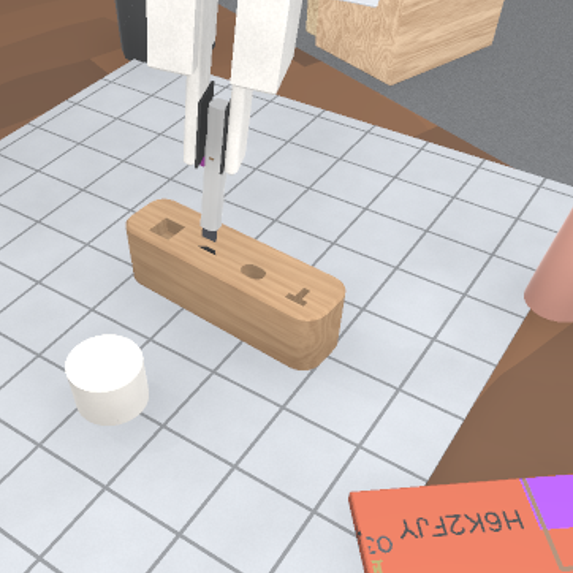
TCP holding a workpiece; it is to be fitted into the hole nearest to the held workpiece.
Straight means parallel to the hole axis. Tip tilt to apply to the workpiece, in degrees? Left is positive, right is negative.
-6°
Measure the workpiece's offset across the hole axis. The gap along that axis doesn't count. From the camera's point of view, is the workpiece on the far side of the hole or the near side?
The far side
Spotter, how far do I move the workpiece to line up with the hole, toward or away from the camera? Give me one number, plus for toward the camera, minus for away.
+2.1 mm
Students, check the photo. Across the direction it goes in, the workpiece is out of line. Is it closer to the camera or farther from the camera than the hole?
Farther
